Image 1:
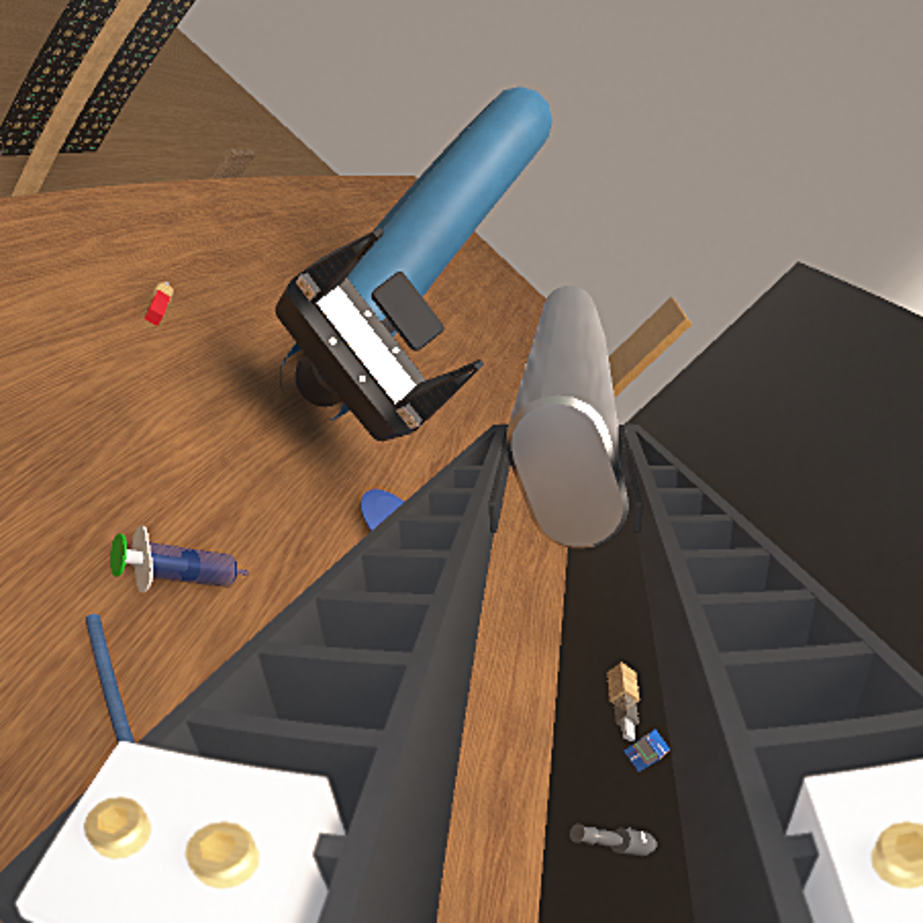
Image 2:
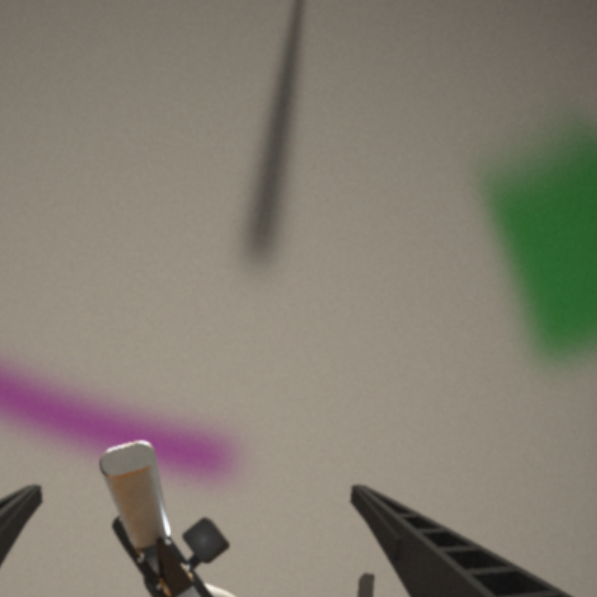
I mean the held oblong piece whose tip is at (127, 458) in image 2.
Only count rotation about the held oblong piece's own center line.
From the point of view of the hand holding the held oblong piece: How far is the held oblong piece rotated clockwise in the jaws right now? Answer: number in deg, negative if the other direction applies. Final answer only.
-18
